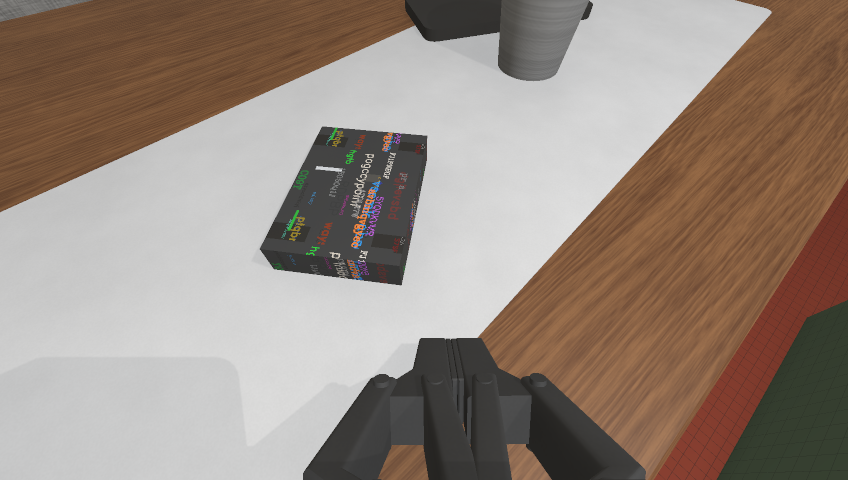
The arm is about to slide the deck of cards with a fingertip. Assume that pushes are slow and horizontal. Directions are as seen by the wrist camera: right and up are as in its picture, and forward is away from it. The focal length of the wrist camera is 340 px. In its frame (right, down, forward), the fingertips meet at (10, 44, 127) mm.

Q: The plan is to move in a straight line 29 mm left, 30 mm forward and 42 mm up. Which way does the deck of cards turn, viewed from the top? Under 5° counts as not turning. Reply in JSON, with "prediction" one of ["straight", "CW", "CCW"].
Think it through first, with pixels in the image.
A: The push goes from (450, 356) to (382, 243).
In the image, it goes mostly up.
The center of mass is at (357, 196).
The push's line passes through the center of mass.
Pushing up, through the center of mass, slides it with almost no turn.
Answer: {"prediction": "straight"}
